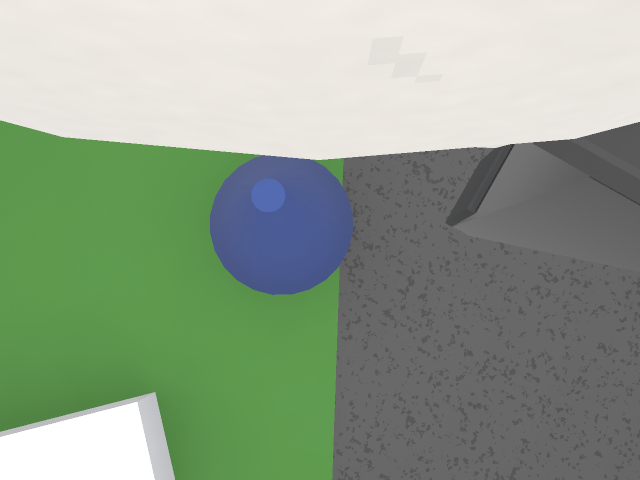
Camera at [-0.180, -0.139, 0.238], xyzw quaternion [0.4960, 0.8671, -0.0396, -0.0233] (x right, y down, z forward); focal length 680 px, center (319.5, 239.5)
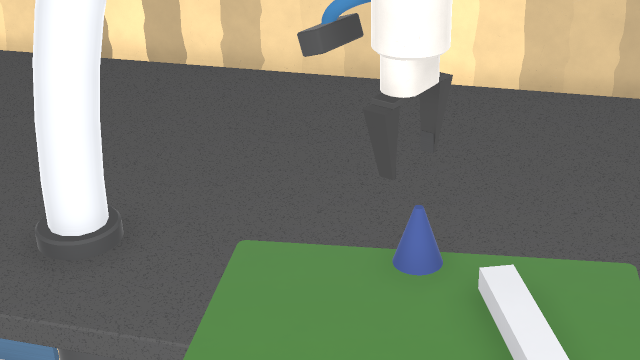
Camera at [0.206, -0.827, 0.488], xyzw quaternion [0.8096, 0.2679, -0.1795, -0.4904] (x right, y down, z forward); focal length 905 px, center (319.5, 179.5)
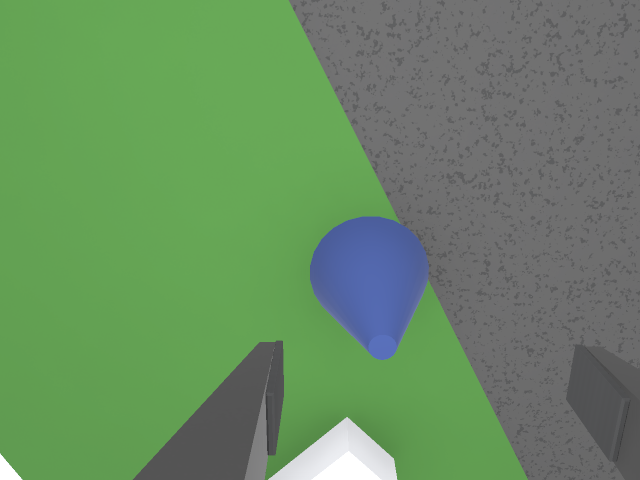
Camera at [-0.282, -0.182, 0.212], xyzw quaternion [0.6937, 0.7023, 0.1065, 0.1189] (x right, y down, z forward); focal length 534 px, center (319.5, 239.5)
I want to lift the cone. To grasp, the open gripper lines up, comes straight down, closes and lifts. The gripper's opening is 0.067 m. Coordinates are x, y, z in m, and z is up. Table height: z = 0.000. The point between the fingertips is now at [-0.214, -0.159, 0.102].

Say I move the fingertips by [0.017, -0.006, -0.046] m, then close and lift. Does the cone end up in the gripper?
Yes.

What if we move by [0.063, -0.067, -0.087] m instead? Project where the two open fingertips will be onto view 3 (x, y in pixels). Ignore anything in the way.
[147, 381] and [303, 384]

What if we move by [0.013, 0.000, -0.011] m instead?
[287, 388] and [543, 391]
